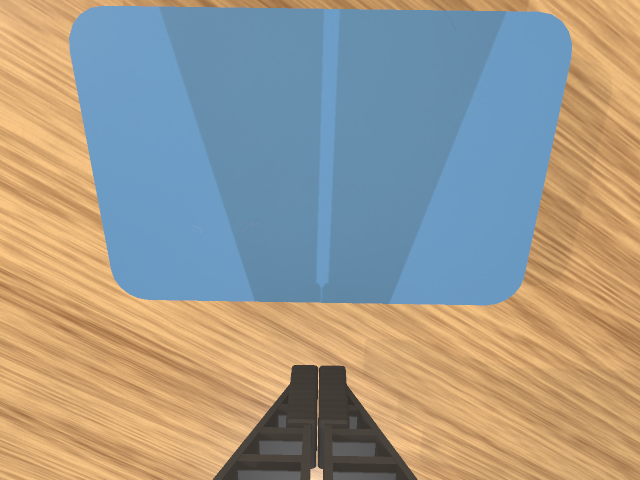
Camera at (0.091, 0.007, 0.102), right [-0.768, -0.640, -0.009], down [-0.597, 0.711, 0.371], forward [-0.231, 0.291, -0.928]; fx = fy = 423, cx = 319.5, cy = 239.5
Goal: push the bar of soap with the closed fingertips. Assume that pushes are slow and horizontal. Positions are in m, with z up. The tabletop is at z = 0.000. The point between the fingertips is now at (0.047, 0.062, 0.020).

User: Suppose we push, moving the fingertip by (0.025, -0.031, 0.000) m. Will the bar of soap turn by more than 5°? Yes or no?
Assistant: No

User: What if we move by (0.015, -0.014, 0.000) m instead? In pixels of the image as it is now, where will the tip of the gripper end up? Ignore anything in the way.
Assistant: (306, 314)

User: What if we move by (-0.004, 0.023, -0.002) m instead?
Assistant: (273, 442)
